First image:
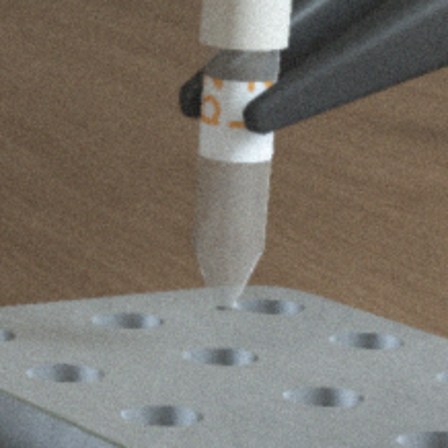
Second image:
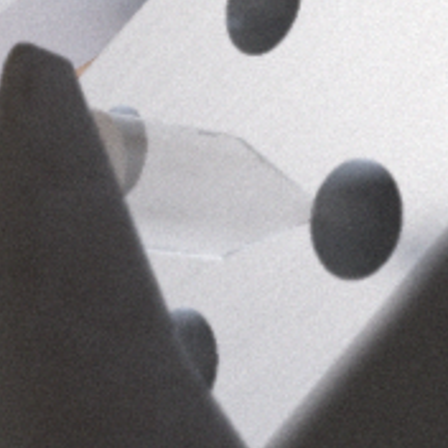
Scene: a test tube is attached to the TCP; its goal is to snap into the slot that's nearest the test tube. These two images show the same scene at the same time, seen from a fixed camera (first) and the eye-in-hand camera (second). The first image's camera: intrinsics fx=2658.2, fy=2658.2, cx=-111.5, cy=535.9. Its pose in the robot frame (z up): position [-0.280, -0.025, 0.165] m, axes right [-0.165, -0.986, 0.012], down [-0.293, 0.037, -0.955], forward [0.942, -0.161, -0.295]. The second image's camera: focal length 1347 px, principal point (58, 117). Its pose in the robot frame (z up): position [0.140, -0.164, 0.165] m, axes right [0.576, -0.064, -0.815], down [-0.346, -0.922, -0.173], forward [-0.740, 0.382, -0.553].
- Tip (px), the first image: (223, 308)
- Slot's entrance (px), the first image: (220, 356)
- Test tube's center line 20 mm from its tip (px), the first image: (234, 165)
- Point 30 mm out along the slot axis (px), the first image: (231, 140)
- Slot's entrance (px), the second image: (354, 219)
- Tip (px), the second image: (305, 208)
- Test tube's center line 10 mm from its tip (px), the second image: (208, 194)
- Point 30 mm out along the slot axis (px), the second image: (64, 164)
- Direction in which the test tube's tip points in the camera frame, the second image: [0.84, 0.15, 0.53]
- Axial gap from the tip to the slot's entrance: 7 mm
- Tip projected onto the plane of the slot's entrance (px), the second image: (362, 219)
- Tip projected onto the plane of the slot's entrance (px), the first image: (220, 355)
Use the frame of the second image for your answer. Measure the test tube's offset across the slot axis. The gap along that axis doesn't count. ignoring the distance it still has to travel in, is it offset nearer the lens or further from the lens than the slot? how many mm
nearer the lens, 1 mm
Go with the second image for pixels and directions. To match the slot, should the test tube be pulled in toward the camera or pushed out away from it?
Pushed out
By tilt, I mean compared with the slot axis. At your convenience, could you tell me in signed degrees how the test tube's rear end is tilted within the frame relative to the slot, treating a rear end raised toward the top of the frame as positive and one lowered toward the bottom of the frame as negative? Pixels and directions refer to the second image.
-2°
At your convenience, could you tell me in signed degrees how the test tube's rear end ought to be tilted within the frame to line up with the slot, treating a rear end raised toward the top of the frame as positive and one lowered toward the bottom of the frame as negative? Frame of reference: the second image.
+2°
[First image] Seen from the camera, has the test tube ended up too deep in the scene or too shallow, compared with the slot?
Too deep
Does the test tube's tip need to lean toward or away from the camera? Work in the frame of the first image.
It needs to lean toward the camera.
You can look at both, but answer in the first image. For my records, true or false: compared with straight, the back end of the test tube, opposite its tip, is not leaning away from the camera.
True
